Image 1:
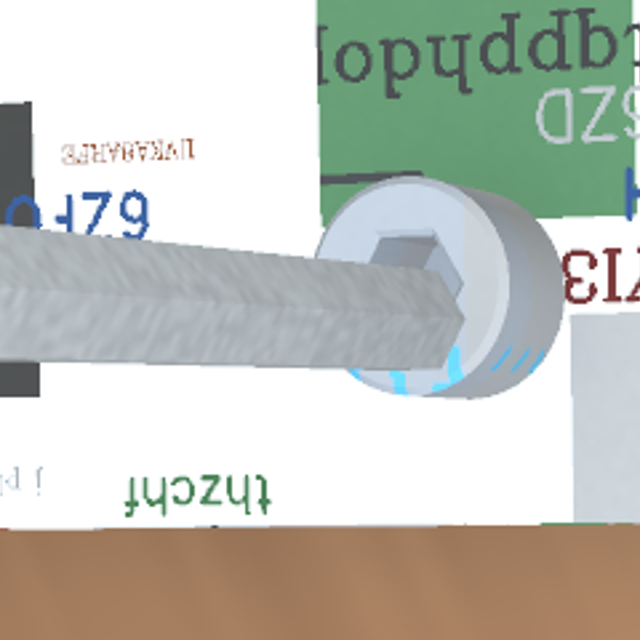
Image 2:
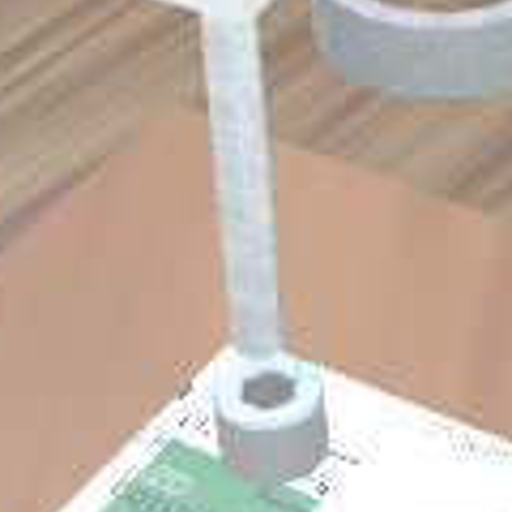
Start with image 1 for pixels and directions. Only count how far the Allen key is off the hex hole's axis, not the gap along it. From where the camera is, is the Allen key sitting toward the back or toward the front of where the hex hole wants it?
front
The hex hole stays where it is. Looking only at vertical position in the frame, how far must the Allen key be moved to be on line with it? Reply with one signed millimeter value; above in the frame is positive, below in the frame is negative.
+1.6 mm
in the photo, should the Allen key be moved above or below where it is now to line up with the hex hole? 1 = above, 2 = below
1
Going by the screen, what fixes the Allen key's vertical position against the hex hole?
Bring it higher
